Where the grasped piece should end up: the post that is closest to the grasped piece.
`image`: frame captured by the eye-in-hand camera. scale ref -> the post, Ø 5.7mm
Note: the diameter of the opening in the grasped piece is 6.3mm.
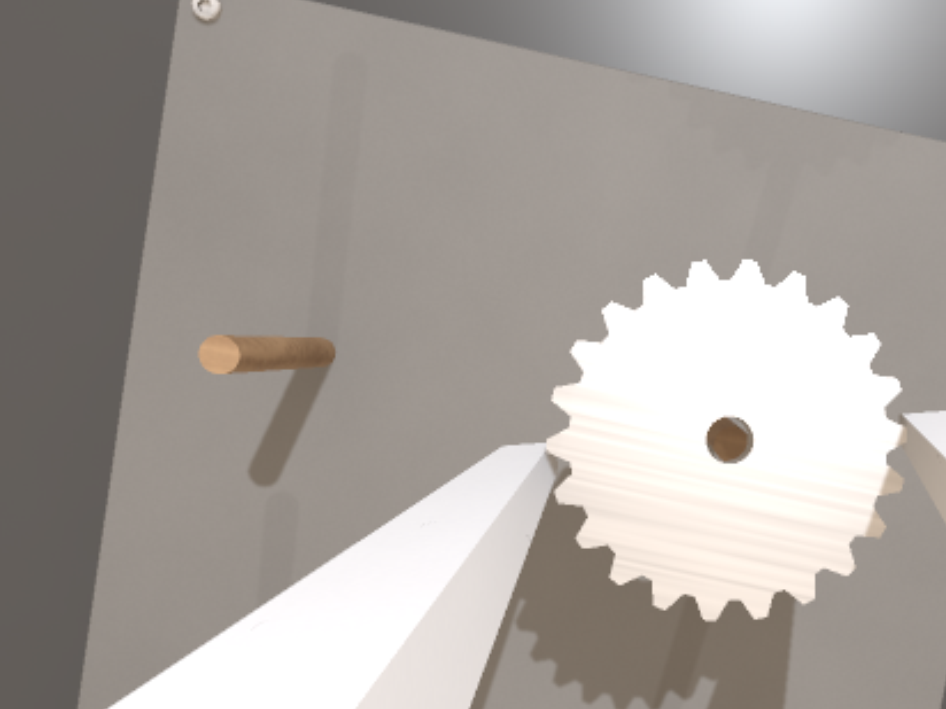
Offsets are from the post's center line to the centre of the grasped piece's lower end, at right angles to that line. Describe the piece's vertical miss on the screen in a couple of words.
Too far up
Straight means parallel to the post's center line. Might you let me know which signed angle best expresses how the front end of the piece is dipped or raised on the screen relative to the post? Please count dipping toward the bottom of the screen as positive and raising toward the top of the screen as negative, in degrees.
+5.0°
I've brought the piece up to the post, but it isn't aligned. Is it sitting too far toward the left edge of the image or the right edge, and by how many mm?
The left edge, 2.3 mm
